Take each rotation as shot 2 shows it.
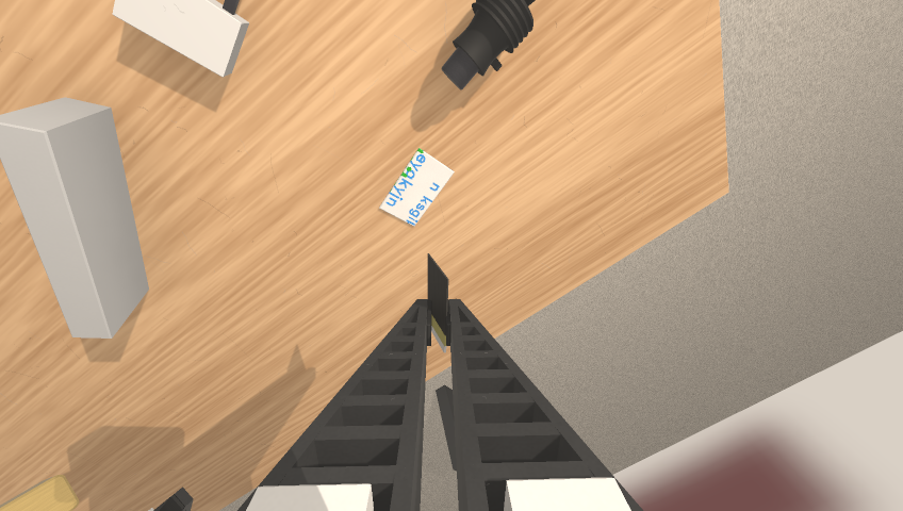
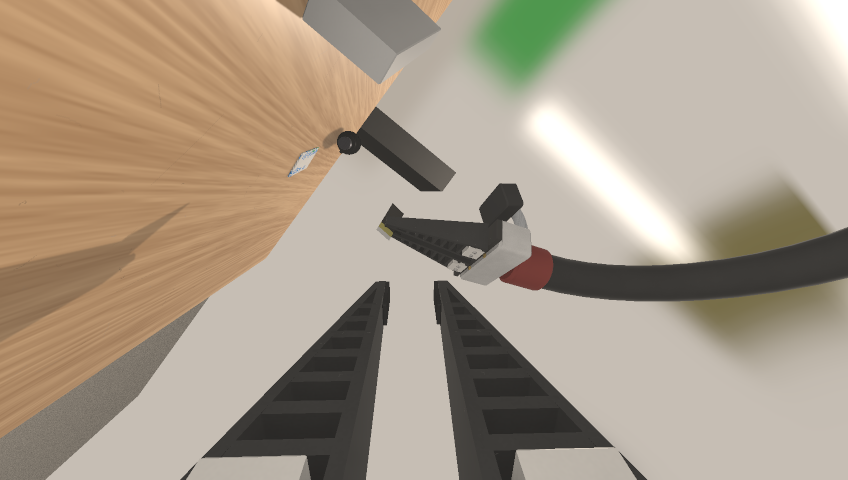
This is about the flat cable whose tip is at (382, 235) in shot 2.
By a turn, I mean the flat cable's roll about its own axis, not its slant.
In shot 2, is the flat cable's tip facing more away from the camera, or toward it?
toward

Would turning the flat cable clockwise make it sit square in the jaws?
no
